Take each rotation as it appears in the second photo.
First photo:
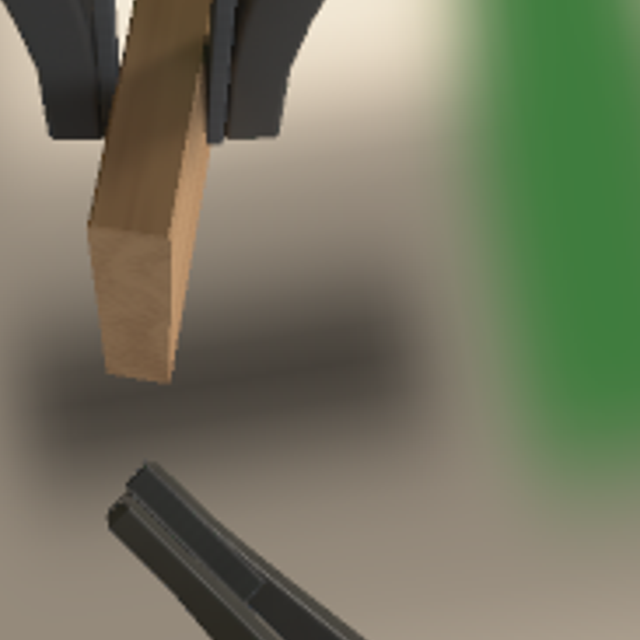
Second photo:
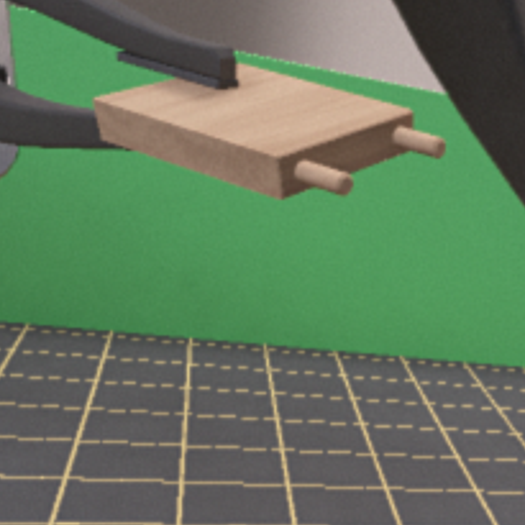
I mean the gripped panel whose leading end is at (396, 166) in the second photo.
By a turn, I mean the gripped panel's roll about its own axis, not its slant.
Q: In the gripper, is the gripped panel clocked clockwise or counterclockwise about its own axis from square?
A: counterclockwise
